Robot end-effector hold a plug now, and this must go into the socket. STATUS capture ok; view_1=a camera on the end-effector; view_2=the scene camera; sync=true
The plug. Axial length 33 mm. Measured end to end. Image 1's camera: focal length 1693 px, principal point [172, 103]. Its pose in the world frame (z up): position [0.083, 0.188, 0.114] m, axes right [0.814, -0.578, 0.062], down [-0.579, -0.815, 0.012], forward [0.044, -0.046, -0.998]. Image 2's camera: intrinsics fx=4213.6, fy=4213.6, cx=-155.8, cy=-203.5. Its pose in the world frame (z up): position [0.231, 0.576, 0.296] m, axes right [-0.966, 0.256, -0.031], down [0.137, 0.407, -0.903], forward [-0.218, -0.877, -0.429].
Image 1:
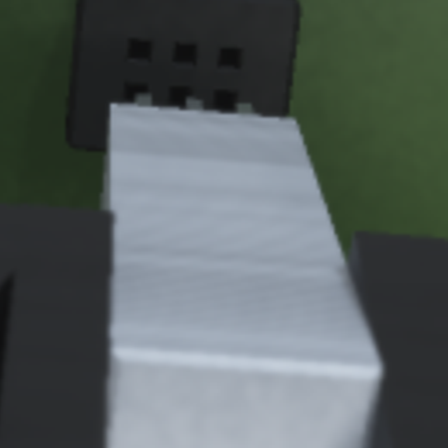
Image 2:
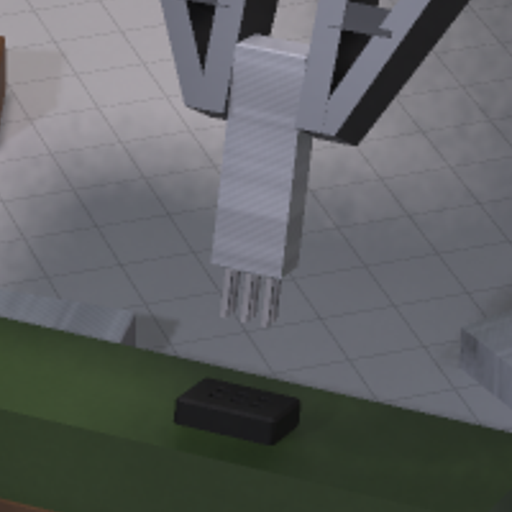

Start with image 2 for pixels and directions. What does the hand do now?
It's lined up and straight, so push it straight in.
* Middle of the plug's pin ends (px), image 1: [190, 130]
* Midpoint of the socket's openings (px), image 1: [182, 76]
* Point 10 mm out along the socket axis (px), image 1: [191, 132]
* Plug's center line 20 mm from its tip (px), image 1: [213, 286]
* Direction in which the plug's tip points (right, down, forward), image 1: [-0.04, -0.29, 0.96]
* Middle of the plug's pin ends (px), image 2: [248, 319]
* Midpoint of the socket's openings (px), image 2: [239, 397]
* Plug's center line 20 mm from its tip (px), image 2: [267, 154]
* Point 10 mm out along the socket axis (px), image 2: [248, 315]
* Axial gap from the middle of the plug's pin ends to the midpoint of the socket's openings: 10 mm
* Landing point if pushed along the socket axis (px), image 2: [239, 397]
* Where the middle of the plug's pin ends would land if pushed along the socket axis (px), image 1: [182, 77]
